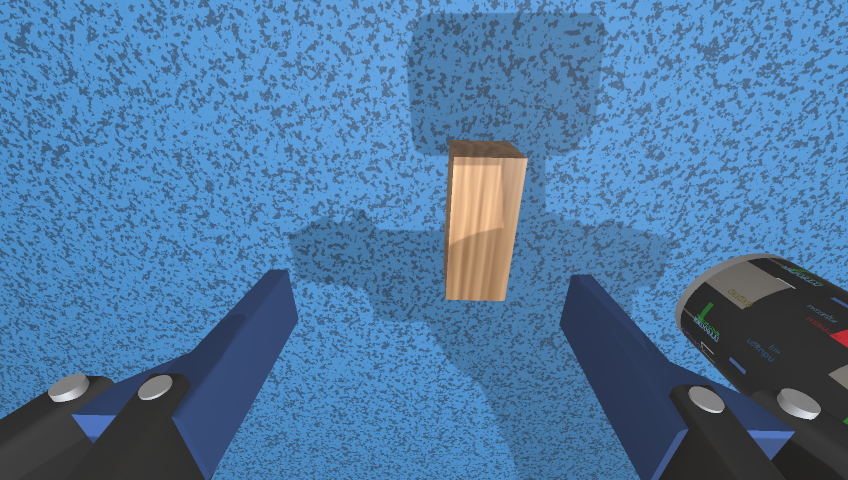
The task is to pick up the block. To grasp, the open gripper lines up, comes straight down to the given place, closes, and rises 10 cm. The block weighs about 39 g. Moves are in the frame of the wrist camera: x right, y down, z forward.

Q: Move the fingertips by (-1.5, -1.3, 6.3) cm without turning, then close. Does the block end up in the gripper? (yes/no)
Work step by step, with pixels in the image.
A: Open fingertips: (315, 247) and (479, 249)
Their height above the table: 1.7 cm
Way in: a finger hits the block at (498, 250).
Answer: no
